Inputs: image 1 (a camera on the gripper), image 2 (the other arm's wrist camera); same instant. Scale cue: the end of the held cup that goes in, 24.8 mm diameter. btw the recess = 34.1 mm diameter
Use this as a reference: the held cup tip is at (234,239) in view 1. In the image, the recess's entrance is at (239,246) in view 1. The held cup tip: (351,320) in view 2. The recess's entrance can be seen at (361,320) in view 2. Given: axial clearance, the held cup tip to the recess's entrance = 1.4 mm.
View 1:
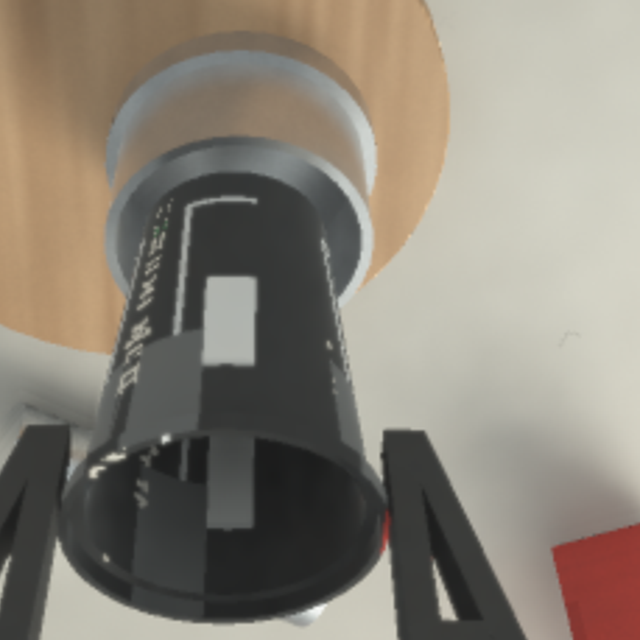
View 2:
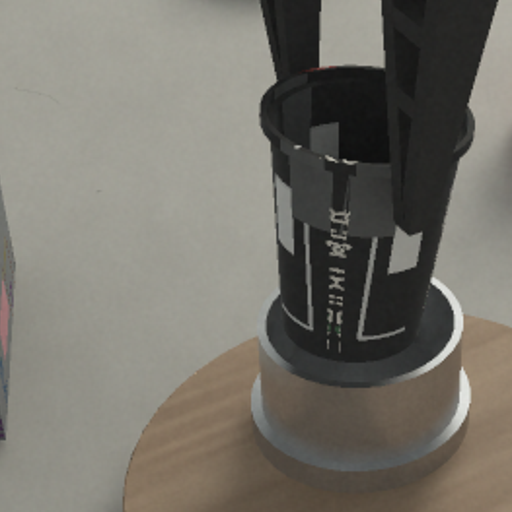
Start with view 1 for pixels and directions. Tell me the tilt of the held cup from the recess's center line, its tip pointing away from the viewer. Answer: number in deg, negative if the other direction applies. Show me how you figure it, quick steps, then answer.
If it were straight, the held cup would be seen about 40° from end-on
It's seen about 45° from end-on
Its back end leans 45 - 40 = 5° away from the viewer, so its tip points toward the viewer
=> -5

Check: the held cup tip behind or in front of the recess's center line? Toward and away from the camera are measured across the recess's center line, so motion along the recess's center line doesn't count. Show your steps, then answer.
View 1: tip at (234,239), recess at (239,246)
View 2: tip at (351,320), recess at (361,320)
Let g be the gap along the axis, d the offset away from view 1's camera, and s the offset to the right in view 1
s ≈ -0.7 mm
In view 1 it looks -0.9 mm out along the axis: 0.65 g + 0.76 d = -0.9
In view 2 it looks -1.7 mm across the axis (right is positive): 0.88 d - 0.47 s = -1.7
Solving: g = 1.3 mm, d = -2.3 mm
=> in front

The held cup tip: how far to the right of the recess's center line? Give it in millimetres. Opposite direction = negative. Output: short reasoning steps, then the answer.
Tip at (234,239), recess at (239,246)
Gap along the axis ≈ 1.4 mm
Pushed straight in, it lands at (234,232)
Its miss has a component of 4.7 px to the left
Scale that way ≈ 7.26 px/mm
Offset = 4.7 / 7.26 = 0.6 mm
=> -0.6
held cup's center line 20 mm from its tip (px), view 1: (230,358)
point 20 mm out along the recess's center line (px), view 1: (235,353)
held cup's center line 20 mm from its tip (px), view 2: (359,228)
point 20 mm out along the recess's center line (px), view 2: (360,231)
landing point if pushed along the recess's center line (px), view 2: (351,326)

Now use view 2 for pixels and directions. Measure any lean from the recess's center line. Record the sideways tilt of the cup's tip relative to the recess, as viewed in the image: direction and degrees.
Left, 4°

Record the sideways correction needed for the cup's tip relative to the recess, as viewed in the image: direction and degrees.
Right, 4°

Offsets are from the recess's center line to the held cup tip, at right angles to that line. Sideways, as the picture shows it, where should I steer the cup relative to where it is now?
Further right

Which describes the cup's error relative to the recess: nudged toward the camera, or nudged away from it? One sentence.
It's nudged toward the camera.
